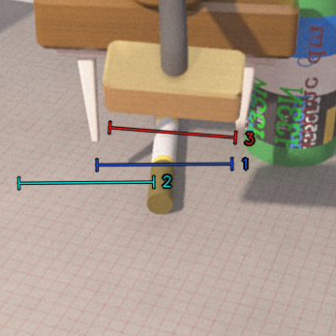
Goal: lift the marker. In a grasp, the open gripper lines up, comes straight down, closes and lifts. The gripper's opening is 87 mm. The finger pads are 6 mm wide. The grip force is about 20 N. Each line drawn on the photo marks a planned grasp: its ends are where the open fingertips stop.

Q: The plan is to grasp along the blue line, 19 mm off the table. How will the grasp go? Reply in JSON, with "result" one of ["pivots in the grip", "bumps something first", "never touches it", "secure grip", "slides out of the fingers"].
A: {"result": "never touches it"}
